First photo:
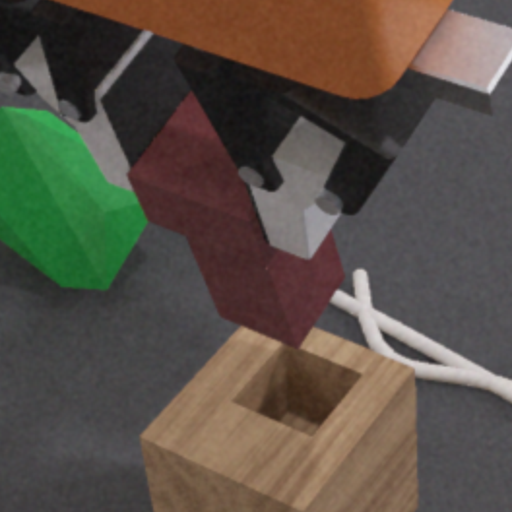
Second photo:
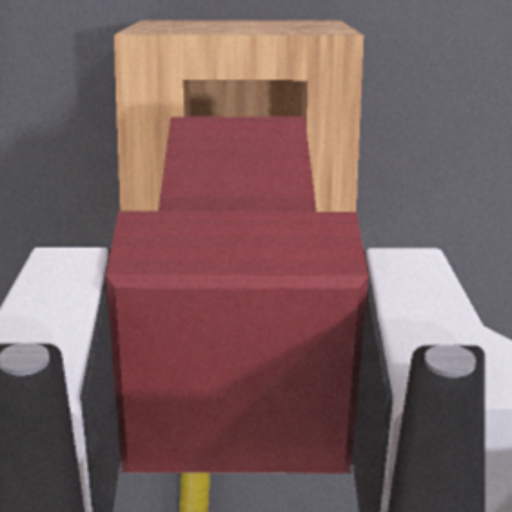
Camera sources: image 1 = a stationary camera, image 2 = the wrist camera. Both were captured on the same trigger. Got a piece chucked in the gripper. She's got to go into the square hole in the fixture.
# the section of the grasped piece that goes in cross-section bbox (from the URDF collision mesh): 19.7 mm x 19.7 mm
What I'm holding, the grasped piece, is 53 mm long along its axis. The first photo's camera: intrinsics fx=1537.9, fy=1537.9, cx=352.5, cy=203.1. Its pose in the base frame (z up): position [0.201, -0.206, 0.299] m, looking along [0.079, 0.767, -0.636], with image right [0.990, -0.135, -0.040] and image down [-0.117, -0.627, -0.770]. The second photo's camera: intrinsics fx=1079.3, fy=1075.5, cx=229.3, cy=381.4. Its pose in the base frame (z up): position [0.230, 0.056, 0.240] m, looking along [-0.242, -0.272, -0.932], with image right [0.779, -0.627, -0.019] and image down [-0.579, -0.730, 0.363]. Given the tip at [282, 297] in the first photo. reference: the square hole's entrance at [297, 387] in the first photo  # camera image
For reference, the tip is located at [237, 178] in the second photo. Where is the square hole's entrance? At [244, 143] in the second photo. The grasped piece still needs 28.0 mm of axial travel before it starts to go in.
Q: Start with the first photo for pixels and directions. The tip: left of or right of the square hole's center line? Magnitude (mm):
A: 1.4 mm left
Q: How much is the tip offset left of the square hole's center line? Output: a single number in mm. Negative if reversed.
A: 1.4
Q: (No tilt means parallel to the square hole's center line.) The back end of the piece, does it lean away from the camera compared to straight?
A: No
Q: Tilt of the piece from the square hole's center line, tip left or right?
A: Right
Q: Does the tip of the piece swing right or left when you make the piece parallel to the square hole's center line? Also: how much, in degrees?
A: 8° left
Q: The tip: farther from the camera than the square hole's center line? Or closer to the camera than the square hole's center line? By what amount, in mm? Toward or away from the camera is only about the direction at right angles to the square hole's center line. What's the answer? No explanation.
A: 0.2 mm closer
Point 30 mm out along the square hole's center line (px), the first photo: [288, 288]
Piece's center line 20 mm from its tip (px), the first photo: [263, 242]
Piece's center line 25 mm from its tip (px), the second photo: [237, 260]
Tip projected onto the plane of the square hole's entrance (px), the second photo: [239, 148]
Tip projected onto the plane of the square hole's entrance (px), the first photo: [291, 389]
